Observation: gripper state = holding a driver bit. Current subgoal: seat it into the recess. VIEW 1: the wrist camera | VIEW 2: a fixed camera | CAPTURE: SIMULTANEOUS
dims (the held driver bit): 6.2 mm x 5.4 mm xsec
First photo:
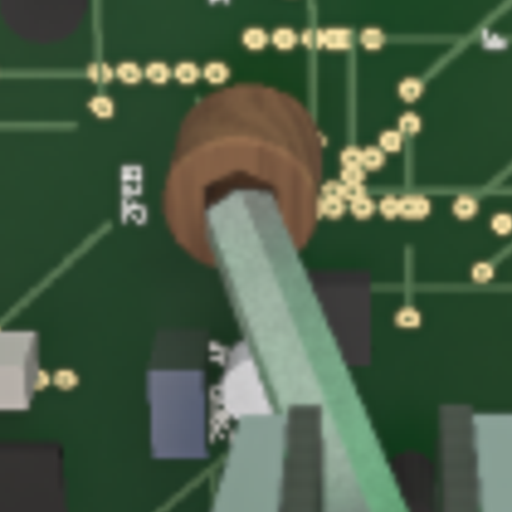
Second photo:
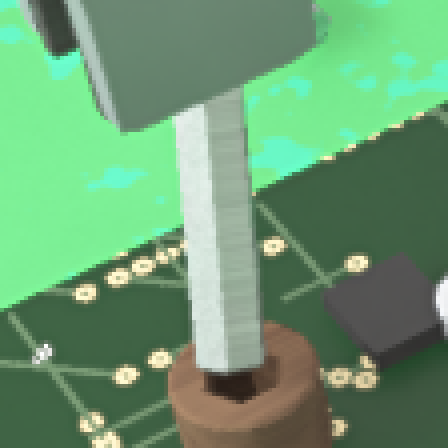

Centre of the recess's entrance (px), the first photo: (240, 208)
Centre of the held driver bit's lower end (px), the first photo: (237, 211)
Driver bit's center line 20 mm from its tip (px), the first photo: (327, 436)
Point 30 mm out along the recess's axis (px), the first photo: (192, 507)
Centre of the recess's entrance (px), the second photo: (242, 371)
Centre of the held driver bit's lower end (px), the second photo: (232, 364)
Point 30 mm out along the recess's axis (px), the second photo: (172, 98)
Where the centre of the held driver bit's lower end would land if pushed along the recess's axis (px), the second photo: (235, 376)
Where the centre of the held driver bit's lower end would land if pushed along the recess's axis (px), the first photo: (239, 200)
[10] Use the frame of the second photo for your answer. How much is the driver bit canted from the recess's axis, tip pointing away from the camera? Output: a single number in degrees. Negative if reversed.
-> -28
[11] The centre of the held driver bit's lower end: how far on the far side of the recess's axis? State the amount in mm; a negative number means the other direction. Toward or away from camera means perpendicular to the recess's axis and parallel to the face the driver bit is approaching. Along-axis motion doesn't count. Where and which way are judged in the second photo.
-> -0.3
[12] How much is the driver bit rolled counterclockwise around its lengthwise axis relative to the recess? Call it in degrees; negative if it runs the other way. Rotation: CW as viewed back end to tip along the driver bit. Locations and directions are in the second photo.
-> 0
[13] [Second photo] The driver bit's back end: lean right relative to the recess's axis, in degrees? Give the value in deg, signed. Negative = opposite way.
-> 9
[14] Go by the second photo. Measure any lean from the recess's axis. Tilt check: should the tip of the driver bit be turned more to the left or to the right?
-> right
